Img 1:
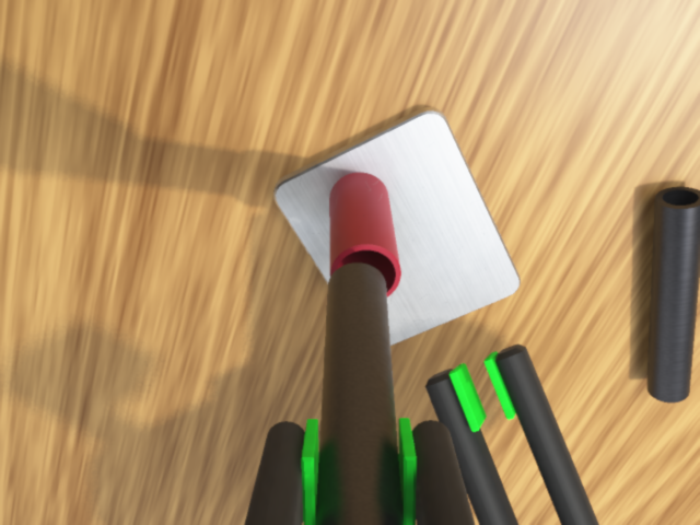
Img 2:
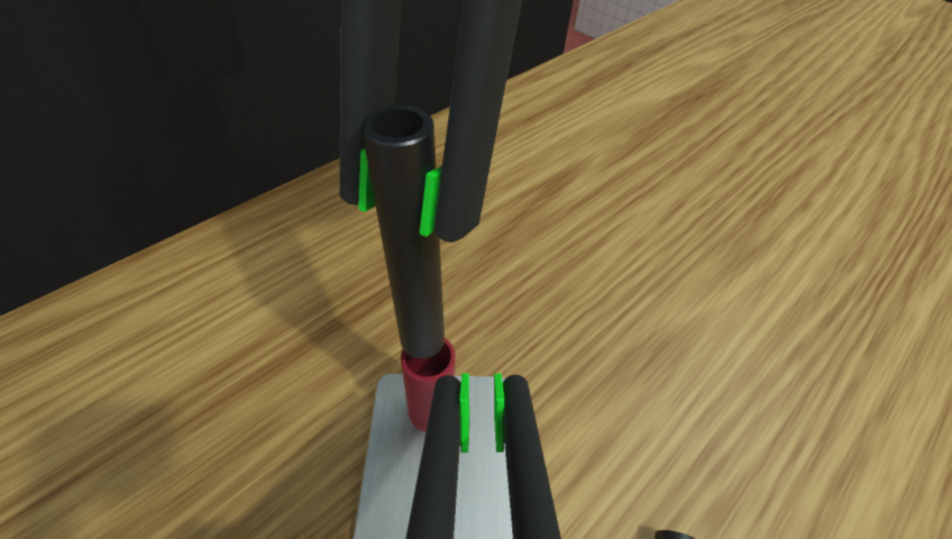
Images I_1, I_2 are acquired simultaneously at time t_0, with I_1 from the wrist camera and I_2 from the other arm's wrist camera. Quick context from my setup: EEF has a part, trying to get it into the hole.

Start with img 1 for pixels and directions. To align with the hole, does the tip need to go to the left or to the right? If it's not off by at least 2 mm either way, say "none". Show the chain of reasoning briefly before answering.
Tip at (356, 287), hole at (365, 275)
Gap along the axis ≈ 7.6 mm
Pushed straight in, it lands at (355, 272)
Its miss has a component of 9.4 px to the left
Scale that way ≈ 3.62 px/mm
Offset = 9.4 / 3.62 = 2.6 mm
=> Right
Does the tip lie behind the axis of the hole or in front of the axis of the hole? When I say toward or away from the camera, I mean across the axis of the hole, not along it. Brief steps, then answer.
Img 1: tip at (356, 287), hole at (365, 275)
Img 2: tip at (422, 339), hole at (428, 355)
Let g be the gap along the axis, d the offset away from img 1's camera, and s the offset to the right in img 1
s ≈ -2.6 mm
In img 1 it looks 2.9 mm out along the axis: 0.54 g + 0.84 d + 0.01 s = 2.9
In img 2 it looks 5.9 mm out along the axis: 0.49 g - 0.75 d - 0.44 s = 5.9
Solving: g = 7.6 mm, d = -1.4 mm
=> In front
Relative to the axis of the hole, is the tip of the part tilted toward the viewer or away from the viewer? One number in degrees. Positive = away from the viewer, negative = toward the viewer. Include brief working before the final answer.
If it were straight, the part would be seen about 34° from end-on
It's seen about 34° from end-on
Its back end leans 34 - 34 = 0°
=> 0
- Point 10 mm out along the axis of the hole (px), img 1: (367, 296)
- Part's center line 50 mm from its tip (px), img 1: (358, 421)
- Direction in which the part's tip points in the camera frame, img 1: [0.00, -0.53, 0.85]
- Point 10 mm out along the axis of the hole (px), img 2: (427, 341)
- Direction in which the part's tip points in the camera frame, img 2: [-0.02, 0.65, 0.76]
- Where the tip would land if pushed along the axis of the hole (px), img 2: (423, 350)
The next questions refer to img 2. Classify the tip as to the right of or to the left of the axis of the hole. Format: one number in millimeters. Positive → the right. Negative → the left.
-1.5
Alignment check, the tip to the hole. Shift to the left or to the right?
Right
